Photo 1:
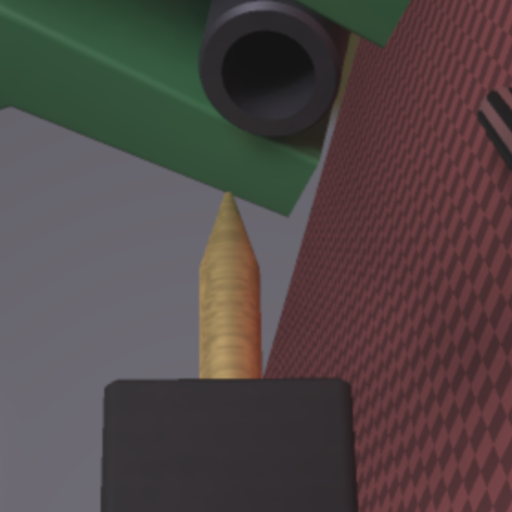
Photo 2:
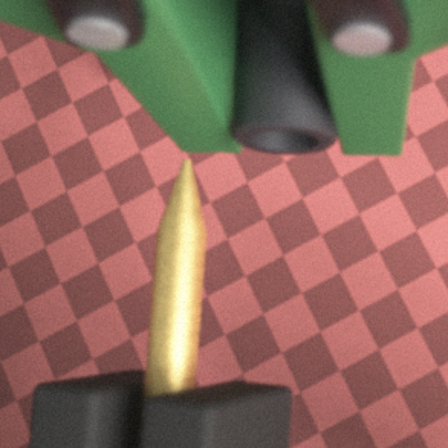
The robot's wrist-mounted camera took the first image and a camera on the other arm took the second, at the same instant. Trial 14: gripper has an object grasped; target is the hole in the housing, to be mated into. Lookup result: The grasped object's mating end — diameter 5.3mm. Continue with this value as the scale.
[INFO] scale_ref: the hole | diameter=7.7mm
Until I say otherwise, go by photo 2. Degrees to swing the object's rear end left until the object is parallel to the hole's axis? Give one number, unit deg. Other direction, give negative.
-2
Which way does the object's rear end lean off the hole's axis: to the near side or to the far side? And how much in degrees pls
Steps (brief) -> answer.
If it were straight, the object would be seen about 74° from end-on
It's seen about 86° from end-on
Its rear end leans 86 - 74 = 12° to the far side, so its tip points to the near side
Answer: 12° to the far side
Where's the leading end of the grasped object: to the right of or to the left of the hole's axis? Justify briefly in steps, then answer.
Tip at [187, 159], hole at [284, 141]
Gap along the axis ≈ 1.9 mm
Pushed straight in, it lands at [188, 143]
Its miss has a component of 96.5 px left
Scale that way ≈ 9.22 px/mm
Offset = 96.5 / 9.22 = 10.5 mm
Answer: Left
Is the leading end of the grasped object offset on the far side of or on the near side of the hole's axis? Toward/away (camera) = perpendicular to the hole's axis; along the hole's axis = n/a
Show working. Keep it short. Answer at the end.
Photo 2: tip at [187, 159], hole at [284, 141]
Photo 1: tip at [228, 195], hole at [268, 77]
Let g be the gap along the axis, d the offset away from photo 2's camera, and s the offset to the right in photo 2
s ≈ -10.5 mm
In photo 2 it looks 2.5 mm out along the axis: 0.96 g + 0.29 d + 0.01 s = 2.5
In photo 1 it looks -1.4 mm across the axis (right is positive): 0.92 d + 0.39 s = -1.4
Solving: g = 1.8 mm, d = 2.9 mm
Answer: Far side
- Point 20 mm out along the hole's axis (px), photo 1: [231, 264]
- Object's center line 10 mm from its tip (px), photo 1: [229, 291]
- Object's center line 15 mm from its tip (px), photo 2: [176, 295]
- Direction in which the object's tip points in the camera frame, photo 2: [0.06, -1.00, 0.05]
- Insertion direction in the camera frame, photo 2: [-0.01, -0.97, 0.24]
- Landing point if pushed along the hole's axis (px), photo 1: [231, 180]
